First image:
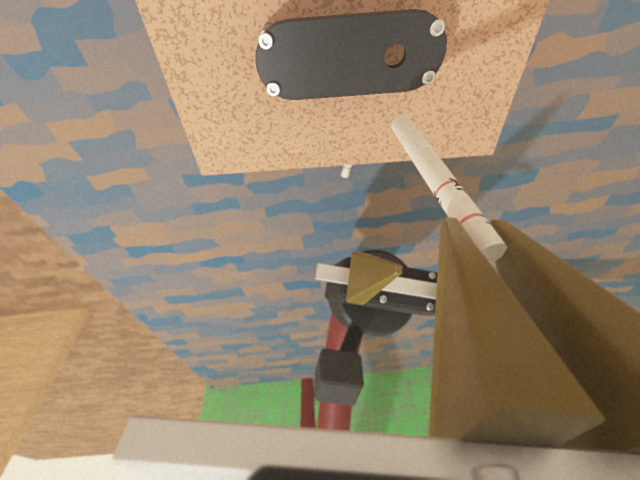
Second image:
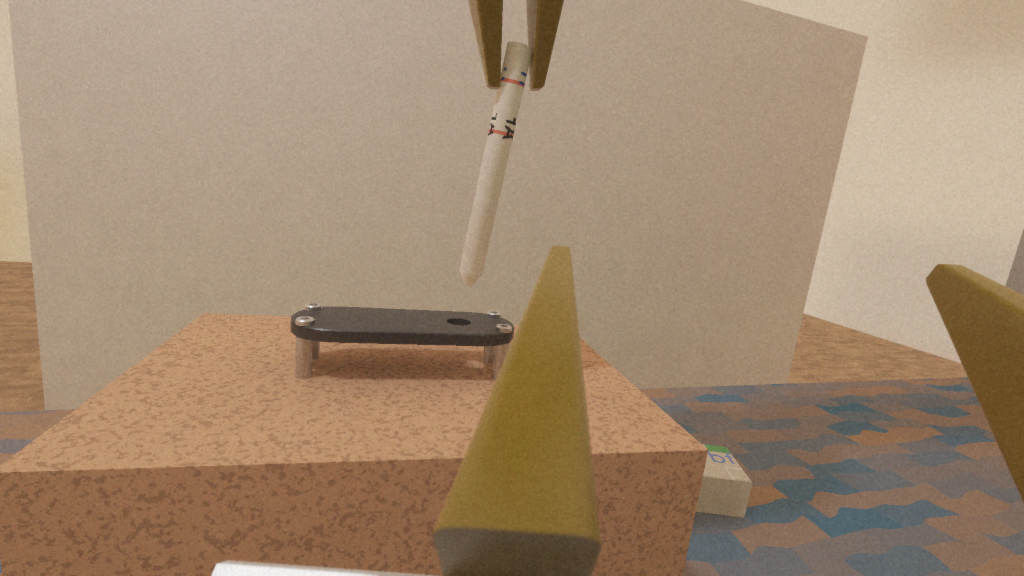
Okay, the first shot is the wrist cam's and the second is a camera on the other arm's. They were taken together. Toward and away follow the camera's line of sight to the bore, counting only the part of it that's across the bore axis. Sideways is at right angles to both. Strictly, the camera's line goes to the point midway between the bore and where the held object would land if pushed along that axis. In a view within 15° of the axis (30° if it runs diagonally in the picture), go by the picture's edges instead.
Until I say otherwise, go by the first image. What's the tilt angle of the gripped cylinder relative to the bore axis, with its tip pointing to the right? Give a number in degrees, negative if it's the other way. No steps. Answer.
-5

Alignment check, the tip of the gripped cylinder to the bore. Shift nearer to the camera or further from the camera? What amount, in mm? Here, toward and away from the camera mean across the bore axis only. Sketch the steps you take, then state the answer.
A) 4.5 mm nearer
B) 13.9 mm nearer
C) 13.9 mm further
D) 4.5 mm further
The first image: tip at (397, 118), bore at (395, 56)
The second image: tip at (467, 285), bore at (459, 321)
Let g be the gap along the axis, d the offset away from the first image's camera, and s the offset to the right in the first image
s ≈ -10.4 mm
In the first image it looks 17.8 mm out along the axis: 0.35 g + 0.93 d + 0.1 s = 17.8
In the second image it looks 11.5 mm out along the axis: 0.96 g - 0.2 d + 0.19 s = 11.5
Solving: g = 16.9 mm, d = 13.9 mm
=> B

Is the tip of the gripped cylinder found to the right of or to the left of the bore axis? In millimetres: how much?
Left, 10.4 mm

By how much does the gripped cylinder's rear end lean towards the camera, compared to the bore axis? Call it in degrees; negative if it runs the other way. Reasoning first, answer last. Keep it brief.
Tip at (397, 118)
50 mm back along its center line: (453, 199)
If it were straight, that would be at (434, 197)
The difference has a component of 11.8 px further from the camera
At about 2.57 px/mm, that's 11.8 / 2.57 = 4.6 mm
Its rear end leans asin(4.6 / 50) = 5° that way, so its tip points nearer to the camera
=> -5
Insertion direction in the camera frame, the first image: [-0.04, -0.71, 0.70]
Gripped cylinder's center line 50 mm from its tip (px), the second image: (503, 121)
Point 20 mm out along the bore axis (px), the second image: (464, 265)
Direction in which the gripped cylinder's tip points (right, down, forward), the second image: [-0.23, 0.95, 0.20]
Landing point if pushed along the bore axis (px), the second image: (463, 337)
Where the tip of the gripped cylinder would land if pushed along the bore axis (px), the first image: (388, 101)

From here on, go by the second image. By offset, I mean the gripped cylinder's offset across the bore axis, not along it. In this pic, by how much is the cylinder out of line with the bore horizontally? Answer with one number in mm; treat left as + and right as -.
-1.8 mm

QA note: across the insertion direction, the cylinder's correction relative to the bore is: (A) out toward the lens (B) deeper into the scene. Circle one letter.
B
